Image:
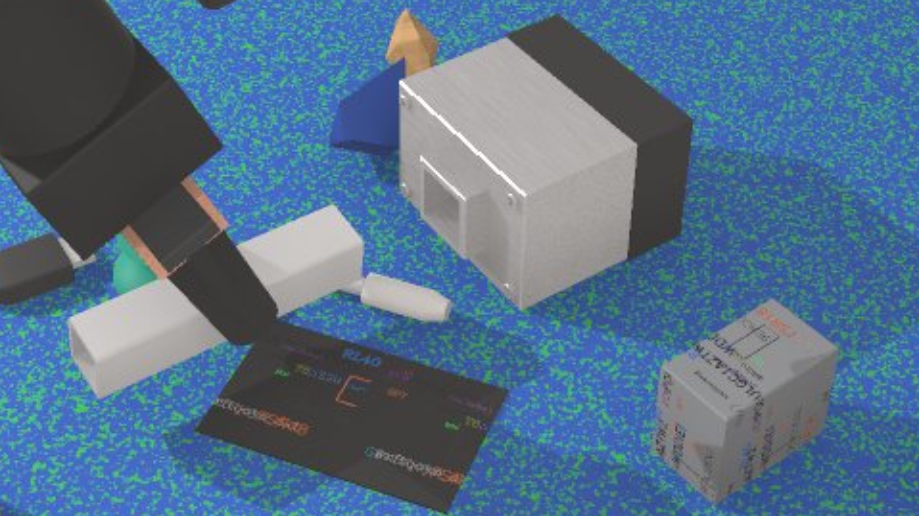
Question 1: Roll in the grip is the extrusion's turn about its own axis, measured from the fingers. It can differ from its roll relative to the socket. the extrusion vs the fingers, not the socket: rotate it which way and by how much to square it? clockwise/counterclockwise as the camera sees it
counterclockwise, 8°

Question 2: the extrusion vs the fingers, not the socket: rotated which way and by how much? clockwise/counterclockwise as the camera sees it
clockwise, 8°

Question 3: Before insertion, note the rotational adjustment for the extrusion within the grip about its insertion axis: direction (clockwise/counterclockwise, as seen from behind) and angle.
Counterclockwise, 8°

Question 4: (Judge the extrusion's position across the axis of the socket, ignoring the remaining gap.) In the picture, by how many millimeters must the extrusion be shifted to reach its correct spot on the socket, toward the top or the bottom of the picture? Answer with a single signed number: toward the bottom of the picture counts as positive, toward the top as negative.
+2.8 mm

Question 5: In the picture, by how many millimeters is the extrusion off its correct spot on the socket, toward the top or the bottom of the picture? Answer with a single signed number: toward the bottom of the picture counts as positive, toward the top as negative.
-2.8 mm

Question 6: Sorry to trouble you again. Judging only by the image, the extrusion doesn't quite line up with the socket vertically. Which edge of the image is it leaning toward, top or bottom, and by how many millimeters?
Top, 2.8 mm

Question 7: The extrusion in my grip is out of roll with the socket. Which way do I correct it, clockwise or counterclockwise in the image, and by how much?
Counterclockwise, by 8°.
